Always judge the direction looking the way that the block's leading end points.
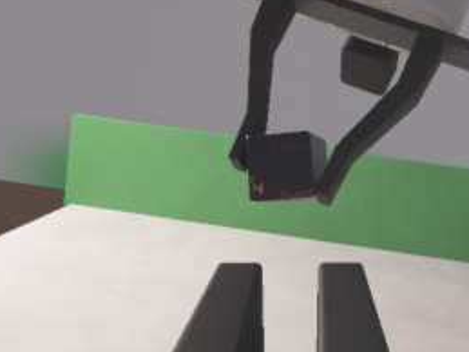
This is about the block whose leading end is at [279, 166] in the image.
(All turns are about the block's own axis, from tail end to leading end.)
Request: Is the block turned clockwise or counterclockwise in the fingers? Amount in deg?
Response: Clockwise, 25.7 degrees
